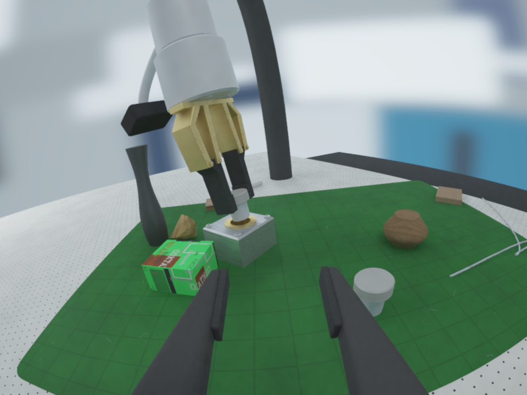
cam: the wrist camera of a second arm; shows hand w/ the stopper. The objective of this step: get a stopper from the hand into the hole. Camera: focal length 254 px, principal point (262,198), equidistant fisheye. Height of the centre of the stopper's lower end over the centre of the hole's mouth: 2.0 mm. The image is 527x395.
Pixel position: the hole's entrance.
(240,221)
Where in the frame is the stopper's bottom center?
(241,217)
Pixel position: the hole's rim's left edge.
(230,222)
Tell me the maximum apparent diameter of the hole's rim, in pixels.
20 px
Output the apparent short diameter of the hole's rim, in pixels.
8 px
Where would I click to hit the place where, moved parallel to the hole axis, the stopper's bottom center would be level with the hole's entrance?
(241,219)
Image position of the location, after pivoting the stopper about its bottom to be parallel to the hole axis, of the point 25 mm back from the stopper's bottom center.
(238,196)
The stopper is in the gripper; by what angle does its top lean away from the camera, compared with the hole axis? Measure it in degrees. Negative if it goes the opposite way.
+3
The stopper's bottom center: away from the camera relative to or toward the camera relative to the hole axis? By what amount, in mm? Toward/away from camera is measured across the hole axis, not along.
Hard to tell from this view: probably between 2.0 mm toward and 10.0 mm away. I'd look again from closer, or from another side.
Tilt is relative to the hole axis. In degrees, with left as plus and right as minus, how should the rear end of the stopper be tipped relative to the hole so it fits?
-10°
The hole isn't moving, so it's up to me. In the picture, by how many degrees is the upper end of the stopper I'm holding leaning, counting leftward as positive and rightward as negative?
10°
